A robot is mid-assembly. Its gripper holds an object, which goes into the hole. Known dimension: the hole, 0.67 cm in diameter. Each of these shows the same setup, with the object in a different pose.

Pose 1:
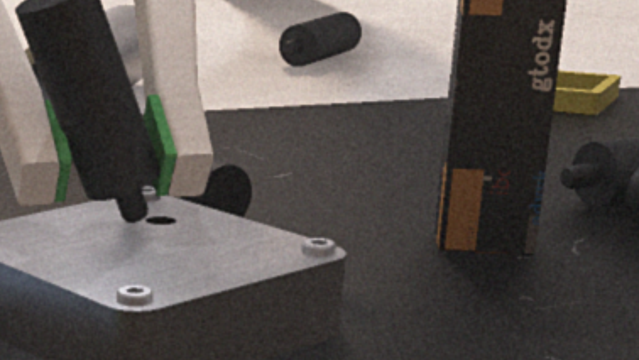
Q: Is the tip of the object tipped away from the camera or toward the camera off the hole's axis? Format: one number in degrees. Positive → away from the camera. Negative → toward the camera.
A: 7.7

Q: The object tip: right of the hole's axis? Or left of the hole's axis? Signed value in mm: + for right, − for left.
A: -5
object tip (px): (137, 217)
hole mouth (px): (160, 220)
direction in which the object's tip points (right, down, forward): [0.37, 0.83, 0.41]
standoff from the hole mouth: 1 mm

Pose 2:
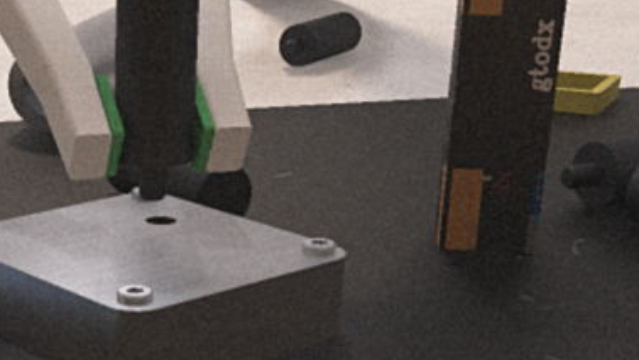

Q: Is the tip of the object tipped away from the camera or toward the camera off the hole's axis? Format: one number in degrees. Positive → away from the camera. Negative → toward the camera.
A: 0.0

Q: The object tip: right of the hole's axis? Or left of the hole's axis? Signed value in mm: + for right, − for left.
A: -2
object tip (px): (152, 198)
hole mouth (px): (160, 220)
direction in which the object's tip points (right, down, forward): [0.02, 0.93, 0.36]
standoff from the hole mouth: 5 mm

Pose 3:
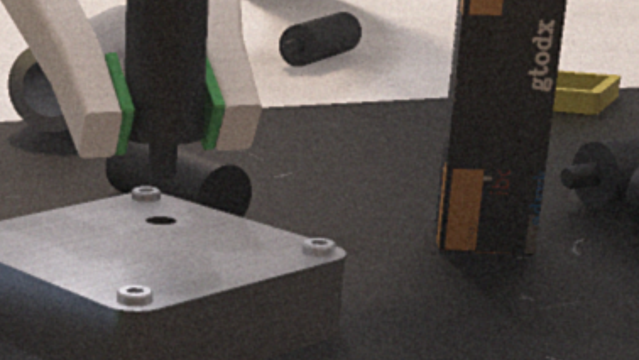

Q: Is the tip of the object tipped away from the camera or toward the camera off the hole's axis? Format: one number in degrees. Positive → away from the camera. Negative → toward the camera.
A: 0.0

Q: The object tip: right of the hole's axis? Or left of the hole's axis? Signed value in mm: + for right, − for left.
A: 0
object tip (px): (162, 177)
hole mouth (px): (160, 220)
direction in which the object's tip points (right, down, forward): [0.02, 0.93, 0.36]
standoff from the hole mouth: 9 mm

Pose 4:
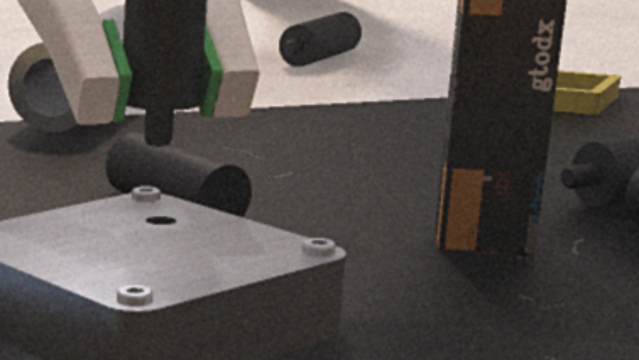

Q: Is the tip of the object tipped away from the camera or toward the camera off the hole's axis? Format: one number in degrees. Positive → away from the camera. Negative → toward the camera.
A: -0.4

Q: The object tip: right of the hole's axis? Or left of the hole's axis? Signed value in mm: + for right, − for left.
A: -1
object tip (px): (157, 144)
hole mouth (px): (160, 220)
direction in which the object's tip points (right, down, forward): [-0.01, 0.94, 0.35]
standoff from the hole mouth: 16 mm

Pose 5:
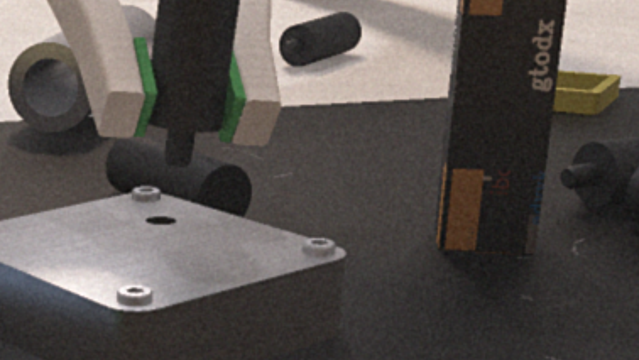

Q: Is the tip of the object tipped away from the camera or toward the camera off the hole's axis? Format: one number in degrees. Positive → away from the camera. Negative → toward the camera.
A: -1.7

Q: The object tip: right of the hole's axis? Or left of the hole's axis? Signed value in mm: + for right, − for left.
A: 3
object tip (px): (177, 164)
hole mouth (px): (160, 220)
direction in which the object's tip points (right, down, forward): [-0.08, 0.94, 0.34]
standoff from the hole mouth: 11 mm

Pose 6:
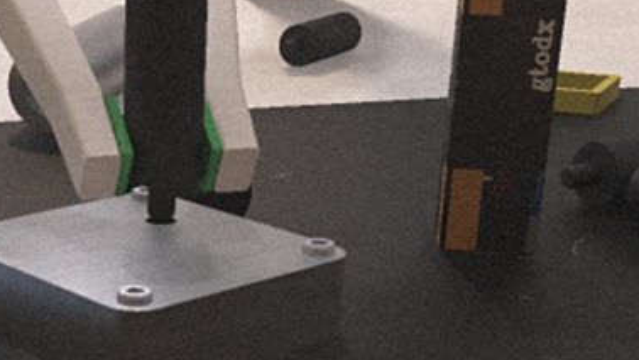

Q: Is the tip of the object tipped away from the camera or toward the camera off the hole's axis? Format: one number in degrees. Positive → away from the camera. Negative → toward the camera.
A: 0.1

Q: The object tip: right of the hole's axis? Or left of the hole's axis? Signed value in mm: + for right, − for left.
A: 0
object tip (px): (161, 217)
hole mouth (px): (160, 220)
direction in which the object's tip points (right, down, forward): [0.02, 0.93, 0.36]
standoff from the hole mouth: 1 mm
